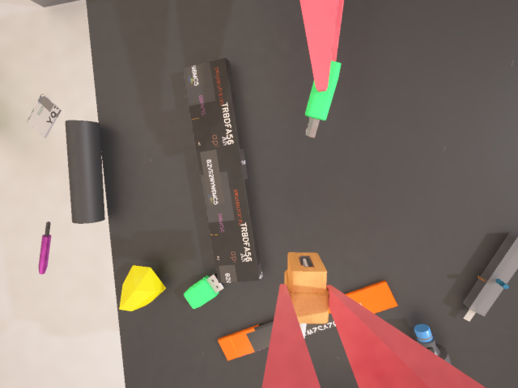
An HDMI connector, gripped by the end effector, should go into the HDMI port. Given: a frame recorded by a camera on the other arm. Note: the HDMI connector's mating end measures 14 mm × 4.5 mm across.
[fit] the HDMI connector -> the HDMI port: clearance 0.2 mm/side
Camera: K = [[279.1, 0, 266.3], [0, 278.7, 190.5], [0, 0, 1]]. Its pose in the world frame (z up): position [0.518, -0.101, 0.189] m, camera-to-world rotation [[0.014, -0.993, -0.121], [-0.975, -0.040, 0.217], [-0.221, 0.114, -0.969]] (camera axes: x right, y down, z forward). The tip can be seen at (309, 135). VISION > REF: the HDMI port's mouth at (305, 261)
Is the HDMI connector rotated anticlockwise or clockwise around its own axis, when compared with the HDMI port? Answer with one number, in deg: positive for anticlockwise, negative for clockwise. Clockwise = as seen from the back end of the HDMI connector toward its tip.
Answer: -6
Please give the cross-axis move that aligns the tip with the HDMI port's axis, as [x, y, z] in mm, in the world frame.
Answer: [0.1, -0.8, 9.3]
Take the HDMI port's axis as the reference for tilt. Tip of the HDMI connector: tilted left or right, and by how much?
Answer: Left by 14°
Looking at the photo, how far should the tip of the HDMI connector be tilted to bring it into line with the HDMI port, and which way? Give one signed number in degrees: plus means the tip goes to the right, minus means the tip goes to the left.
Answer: 14°
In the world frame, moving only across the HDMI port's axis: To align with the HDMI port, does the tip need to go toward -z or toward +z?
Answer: +z
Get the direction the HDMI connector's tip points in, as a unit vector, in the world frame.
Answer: [-0.95, 0.25, -0.16]
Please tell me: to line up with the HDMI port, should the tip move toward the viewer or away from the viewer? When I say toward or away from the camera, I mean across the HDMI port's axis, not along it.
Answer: toward
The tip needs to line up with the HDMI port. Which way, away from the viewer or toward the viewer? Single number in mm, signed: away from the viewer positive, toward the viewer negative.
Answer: -9
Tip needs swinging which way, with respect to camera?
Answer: Toward the camera.
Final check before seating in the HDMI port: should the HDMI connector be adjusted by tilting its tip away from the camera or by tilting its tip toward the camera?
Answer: It should be adjusted by tilting its tip 11° toward the camera.
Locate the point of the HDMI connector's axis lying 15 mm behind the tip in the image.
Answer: (318, 104)
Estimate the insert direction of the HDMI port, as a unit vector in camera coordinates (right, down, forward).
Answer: [-0.02, 0.99, 0.11]
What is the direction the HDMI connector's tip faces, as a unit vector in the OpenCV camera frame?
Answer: [-0.23, 0.92, 0.33]
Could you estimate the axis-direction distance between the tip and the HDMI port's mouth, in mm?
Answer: 61
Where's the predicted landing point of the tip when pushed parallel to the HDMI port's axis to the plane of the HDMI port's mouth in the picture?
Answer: (305, 254)
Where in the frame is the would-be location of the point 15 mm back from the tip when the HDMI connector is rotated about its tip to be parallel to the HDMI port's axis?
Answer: (310, 104)
